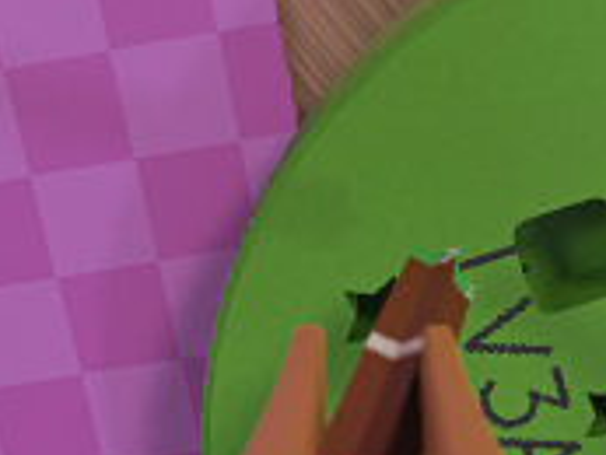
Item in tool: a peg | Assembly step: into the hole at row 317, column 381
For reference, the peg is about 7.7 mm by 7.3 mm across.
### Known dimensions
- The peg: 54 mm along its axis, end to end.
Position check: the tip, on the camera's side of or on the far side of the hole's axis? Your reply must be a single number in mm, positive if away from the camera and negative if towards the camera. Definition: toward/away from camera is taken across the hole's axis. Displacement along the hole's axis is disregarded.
-8.1
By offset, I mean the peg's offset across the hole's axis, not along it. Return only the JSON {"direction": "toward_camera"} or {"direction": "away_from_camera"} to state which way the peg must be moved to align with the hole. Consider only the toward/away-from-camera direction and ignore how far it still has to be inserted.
{"direction": "away_from_camera"}
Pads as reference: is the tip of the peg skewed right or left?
Right
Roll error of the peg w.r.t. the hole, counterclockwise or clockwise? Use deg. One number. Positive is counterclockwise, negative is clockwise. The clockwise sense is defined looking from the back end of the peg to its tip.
-18.3
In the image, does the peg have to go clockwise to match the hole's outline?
No.
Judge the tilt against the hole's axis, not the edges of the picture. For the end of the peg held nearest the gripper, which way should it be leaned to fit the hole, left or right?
right
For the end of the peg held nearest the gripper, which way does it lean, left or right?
left
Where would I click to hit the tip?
x=437, y=274
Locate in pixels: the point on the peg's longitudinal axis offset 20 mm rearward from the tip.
x=411, y=339
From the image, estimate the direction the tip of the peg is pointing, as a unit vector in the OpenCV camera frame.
[0.15, -0.38, 0.91]
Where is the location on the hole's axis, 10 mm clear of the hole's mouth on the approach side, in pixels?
x=381, y=346
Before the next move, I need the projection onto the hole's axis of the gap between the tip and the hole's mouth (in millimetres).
12.0
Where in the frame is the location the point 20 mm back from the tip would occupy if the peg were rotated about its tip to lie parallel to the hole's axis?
x=445, y=337
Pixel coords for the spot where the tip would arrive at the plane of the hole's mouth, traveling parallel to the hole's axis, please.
x=433, y=243
